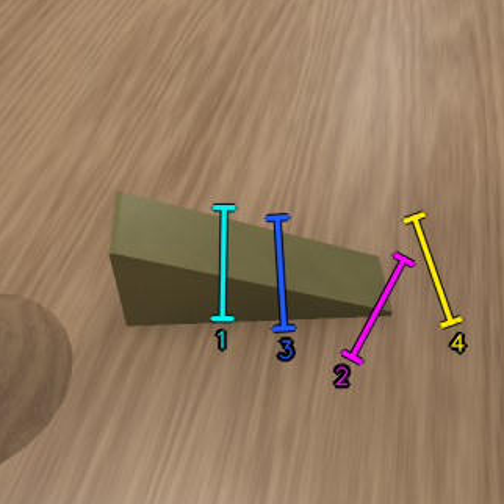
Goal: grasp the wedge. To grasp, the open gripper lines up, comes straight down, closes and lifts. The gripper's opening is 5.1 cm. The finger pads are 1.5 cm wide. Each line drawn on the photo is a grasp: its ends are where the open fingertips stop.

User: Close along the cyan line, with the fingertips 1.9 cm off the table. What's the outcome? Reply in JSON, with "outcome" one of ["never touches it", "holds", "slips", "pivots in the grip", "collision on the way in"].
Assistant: {"outcome": "holds"}
